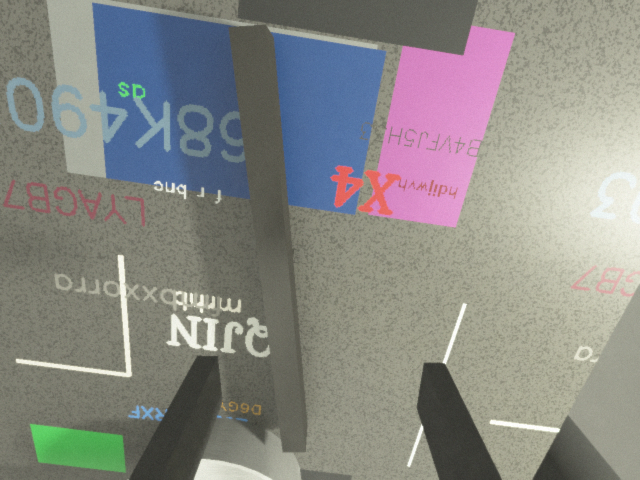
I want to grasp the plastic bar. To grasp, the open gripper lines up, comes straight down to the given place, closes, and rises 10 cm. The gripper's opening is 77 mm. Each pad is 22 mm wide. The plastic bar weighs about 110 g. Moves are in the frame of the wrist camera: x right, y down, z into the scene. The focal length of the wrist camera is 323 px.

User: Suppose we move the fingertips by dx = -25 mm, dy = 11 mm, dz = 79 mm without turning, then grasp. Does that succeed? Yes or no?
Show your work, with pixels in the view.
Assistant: Open fingertips: (219, 340) and (340, 344)
Their height above the table: 30 mm
Way in: clear.
Between the pads: nothing. They close 6 mm short of it.
Answer: No
